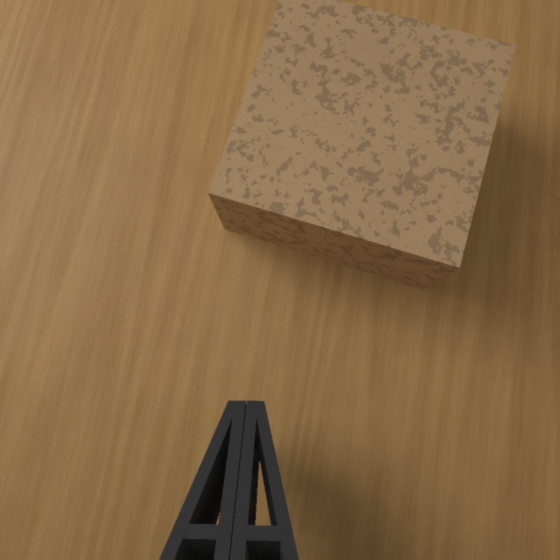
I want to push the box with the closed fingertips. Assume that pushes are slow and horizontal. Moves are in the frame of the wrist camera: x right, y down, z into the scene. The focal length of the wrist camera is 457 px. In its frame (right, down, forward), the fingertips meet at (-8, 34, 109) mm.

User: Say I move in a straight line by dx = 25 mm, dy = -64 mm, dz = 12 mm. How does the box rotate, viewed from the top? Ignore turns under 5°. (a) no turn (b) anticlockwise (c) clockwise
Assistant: a

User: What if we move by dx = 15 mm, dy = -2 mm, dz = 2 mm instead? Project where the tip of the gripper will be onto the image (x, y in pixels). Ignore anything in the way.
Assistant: (310, 412)

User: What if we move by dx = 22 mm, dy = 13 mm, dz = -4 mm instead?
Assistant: (343, 483)

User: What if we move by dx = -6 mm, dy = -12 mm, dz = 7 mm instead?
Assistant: (226, 367)

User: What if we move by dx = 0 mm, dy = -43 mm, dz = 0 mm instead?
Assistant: (248, 243)
